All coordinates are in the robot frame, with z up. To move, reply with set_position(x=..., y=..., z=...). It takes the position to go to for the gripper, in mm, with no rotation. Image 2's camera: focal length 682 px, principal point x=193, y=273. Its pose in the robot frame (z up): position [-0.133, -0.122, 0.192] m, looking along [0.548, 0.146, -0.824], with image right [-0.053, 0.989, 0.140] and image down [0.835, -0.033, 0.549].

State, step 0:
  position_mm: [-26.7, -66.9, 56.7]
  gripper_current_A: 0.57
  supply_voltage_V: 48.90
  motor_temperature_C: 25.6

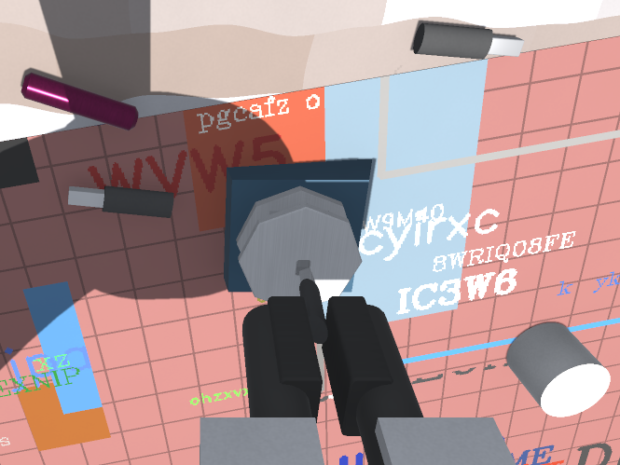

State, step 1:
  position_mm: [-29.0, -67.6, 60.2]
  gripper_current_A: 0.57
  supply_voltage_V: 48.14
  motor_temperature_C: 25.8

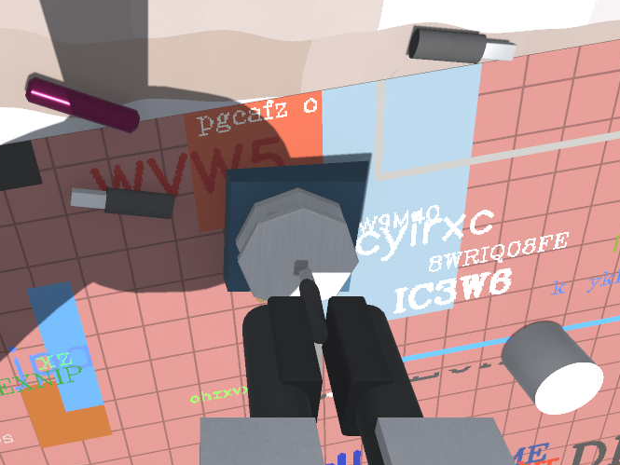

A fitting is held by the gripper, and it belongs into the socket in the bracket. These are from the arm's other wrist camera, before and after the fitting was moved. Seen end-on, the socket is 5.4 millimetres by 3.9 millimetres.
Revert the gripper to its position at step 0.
set_position(x=-26.7, y=-66.9, z=56.7)
